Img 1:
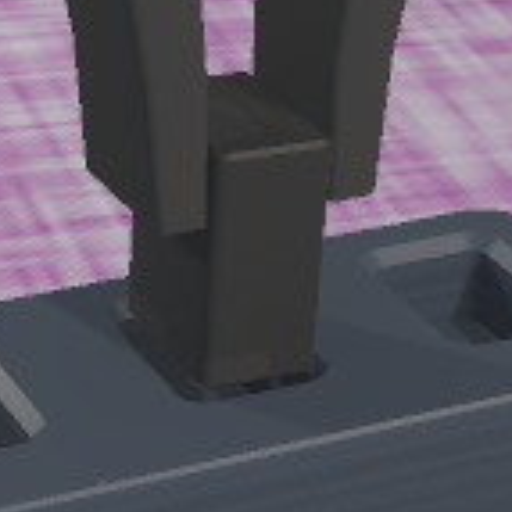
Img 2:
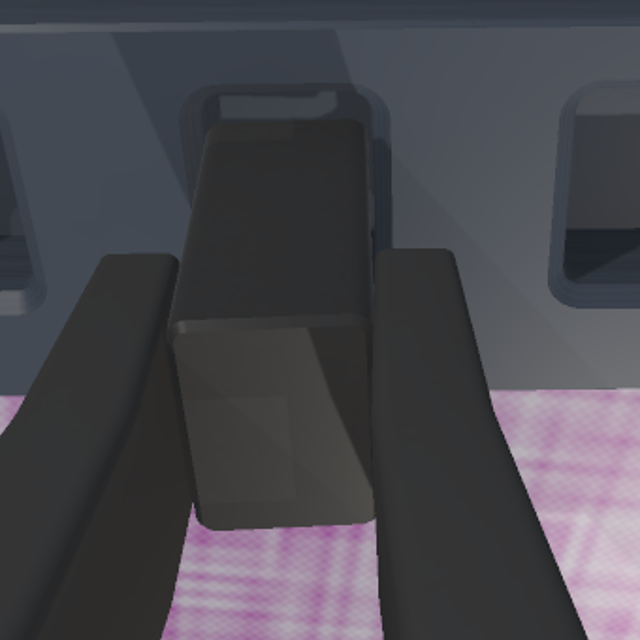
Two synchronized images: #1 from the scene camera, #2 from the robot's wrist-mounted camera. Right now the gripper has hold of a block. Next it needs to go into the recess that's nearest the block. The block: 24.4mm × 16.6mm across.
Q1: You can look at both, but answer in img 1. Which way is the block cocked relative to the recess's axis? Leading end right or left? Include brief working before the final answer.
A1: Leading end at (218, 339)
30 mm back along its center line: (232, 131)
If it were straight, that would be at (224, 132)
The difference has a component of 8.1 px right
At about 7.88 px/mm, that's 8.1 / 7.88 = 1.0 mm
Its back end leans asin(1.0 / 30) = 2° that way, so its leading end points left
Answer: left

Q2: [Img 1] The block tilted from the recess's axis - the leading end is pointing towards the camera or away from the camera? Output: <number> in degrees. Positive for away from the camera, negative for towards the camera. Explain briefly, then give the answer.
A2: If it were straight, the block would be seen about 61° from end-on
It's seen about 62° from end-on
Its back end leans 62 - 61 = 1° away from the camera, so its leading end points towards the camera
Answer: -1

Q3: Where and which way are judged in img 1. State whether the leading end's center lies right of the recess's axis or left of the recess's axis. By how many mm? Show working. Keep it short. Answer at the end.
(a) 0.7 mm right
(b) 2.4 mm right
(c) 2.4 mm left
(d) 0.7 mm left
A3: Leading end at (218, 339), recess at (212, 339)
Gap along the axis ≈ 0.4 mm
Pushed straight in, it lands at (218, 342)
Its miss has a component of 5.6 px right
Scale that way ≈ 7.62 px/mm
Offset = 5.6 / 7.62 = 0.7 mm
Answer: a

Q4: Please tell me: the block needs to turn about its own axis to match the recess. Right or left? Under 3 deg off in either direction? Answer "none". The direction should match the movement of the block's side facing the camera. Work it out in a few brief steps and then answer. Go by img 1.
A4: Across its leading end, its midline runs from (166, 349) to (269, 331)
Matched to the recess, that would run from (165, 348) to (269, 331)
So it's rolled about 0°
Answer: none

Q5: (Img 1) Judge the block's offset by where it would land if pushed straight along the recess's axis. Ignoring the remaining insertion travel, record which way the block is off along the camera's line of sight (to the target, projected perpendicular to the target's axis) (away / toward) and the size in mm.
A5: Toward, 0.8 mm
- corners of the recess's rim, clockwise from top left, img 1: (110, 309), (230, 285), (318, 371), (193, 398)
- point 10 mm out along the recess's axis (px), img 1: (214, 272)
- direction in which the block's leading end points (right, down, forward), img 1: [-0.04, 0.92, 0.40]
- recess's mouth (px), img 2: (291, 205)
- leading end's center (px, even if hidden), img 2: (294, 215)
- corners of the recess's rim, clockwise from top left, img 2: (195, 101), (370, 99), (376, 297), (220, 299)
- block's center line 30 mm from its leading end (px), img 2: (281, 411)
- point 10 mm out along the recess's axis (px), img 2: (283, 260)
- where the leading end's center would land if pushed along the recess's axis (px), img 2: (294, 213)

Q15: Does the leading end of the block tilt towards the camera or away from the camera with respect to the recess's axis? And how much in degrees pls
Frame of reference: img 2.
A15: 0 deg
